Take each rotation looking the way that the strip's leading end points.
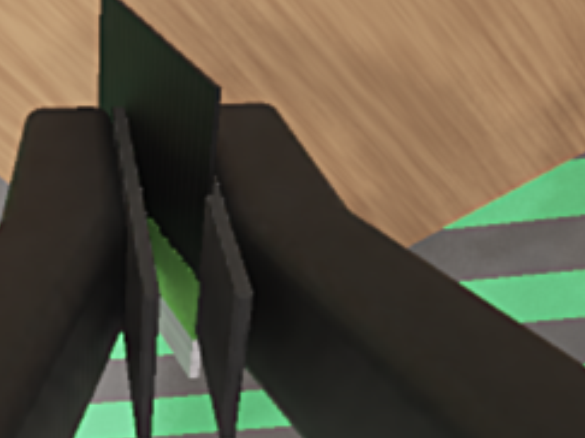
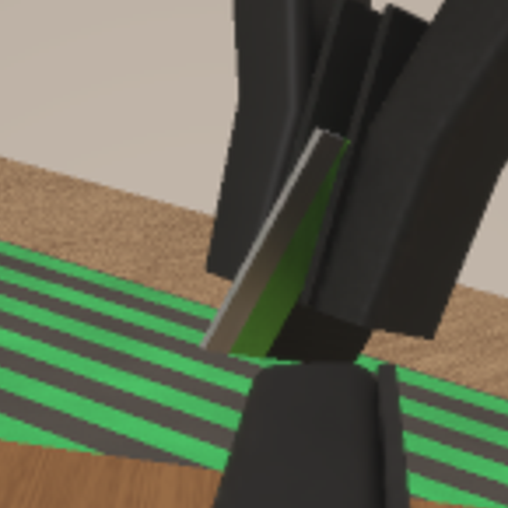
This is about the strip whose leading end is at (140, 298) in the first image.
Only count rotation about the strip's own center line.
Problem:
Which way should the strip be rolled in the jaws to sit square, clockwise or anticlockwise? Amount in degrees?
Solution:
16° clockwise
